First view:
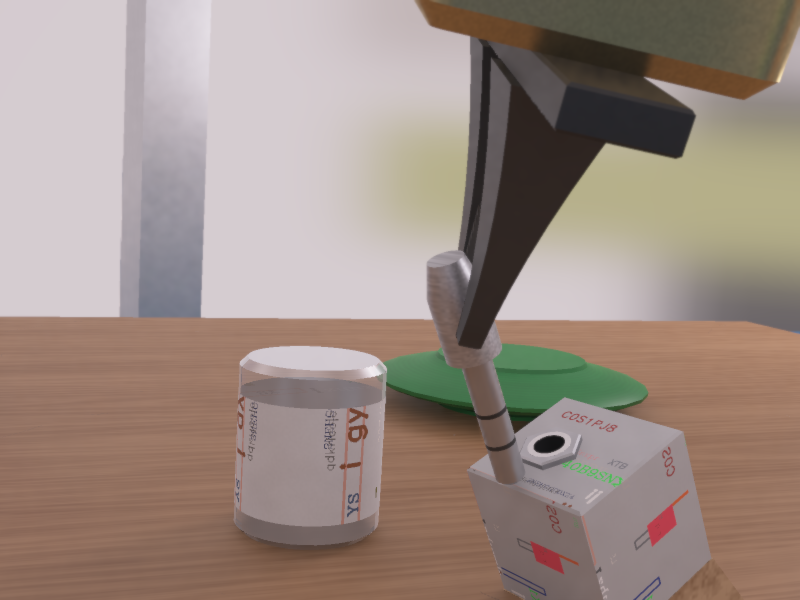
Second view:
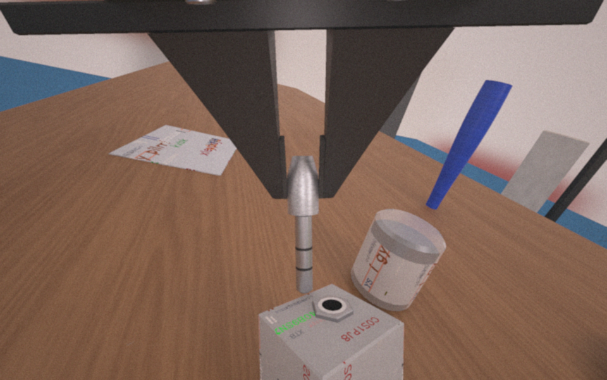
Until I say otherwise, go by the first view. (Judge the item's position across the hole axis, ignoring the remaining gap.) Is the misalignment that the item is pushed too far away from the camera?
No
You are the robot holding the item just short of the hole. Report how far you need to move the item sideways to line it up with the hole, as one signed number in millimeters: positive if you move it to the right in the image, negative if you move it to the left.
+10 mm
